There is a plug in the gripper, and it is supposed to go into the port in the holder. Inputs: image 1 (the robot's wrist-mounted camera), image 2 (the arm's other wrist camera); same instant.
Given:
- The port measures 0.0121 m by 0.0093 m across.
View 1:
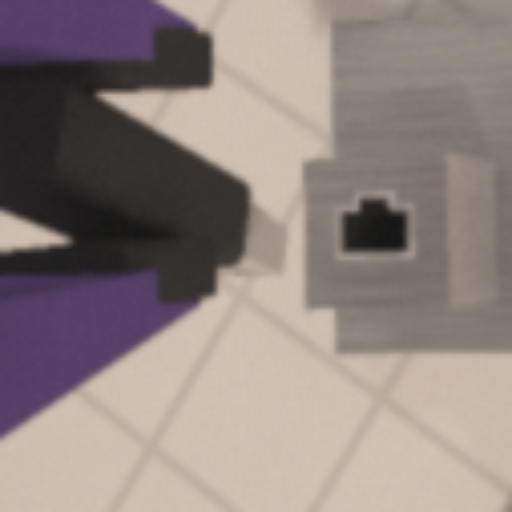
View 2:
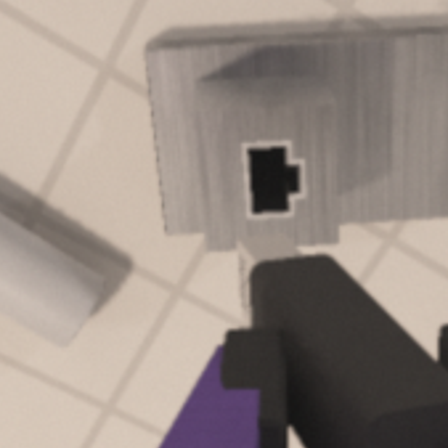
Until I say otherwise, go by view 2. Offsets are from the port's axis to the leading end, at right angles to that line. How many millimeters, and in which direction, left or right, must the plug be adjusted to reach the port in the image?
3 mm, right
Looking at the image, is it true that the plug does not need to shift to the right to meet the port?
No
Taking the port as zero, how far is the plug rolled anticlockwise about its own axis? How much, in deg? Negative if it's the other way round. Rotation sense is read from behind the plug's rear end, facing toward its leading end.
-1
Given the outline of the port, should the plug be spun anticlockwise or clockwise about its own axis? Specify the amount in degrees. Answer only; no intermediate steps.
1° anticlockwise
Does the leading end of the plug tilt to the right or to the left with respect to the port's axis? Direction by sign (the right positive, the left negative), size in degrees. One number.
-13
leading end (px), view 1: (248, 252)
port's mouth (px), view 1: (375, 232)
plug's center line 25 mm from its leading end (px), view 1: (153, 205)
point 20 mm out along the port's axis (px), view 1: (325, 231)
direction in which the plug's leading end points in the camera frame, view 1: [0.27, 0.31, 0.91]
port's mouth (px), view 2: (268, 180)
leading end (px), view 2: (261, 275)
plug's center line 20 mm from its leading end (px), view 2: (305, 329)
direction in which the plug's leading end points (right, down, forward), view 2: [-0.31, -0.47, 0.82]
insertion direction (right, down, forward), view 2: [-0.09, -0.51, 0.86]
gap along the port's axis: 45 mm
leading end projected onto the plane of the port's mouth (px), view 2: (252, 181)
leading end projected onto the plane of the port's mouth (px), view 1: (374, 250)
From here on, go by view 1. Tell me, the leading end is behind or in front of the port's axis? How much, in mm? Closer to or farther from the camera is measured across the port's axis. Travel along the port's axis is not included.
0 mm
